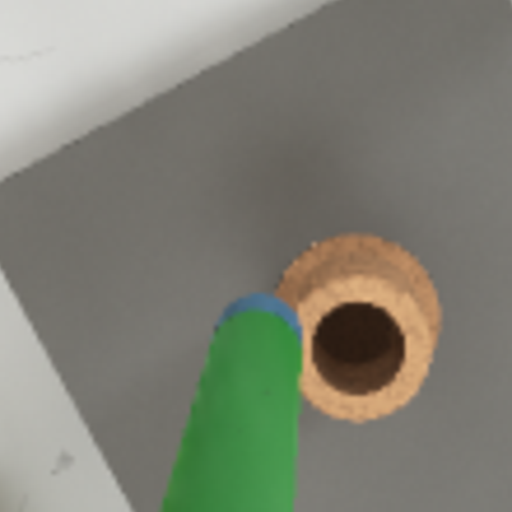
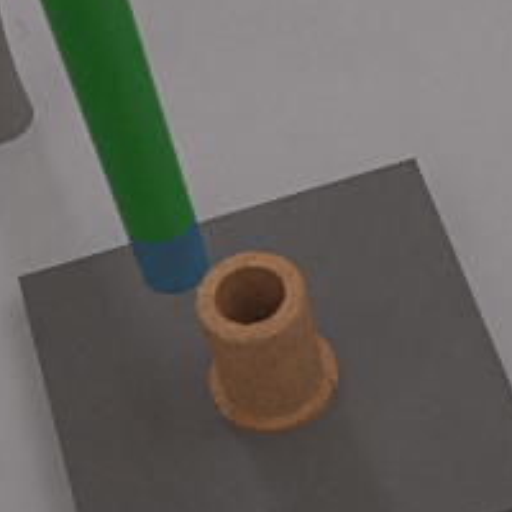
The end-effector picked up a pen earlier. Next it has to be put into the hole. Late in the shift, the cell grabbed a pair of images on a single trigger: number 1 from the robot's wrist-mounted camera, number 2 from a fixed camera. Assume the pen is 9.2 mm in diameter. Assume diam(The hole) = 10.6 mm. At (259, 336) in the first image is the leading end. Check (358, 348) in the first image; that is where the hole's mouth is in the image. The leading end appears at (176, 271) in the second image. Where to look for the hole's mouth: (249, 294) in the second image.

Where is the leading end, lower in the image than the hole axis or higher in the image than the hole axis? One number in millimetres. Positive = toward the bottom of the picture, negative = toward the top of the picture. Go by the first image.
-4

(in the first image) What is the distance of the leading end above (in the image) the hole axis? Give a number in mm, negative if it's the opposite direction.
4

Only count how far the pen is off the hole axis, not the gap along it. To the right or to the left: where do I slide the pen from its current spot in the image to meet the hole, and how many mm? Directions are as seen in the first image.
To the right, 10 mm

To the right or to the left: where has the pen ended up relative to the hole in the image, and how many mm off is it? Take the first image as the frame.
To the left, 10 mm
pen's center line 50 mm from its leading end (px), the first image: (242, 432)
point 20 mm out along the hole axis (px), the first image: (360, 379)
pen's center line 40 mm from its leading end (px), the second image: (107, 67)
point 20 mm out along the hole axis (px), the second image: (226, 212)
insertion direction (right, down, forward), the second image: [0.06, 0.51, 0.86]
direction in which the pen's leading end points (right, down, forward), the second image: [0.05, 0.51, 0.86]
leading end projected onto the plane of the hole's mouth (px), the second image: (204, 350)
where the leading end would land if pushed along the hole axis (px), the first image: (264, 309)

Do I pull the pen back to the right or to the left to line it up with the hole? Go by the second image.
right
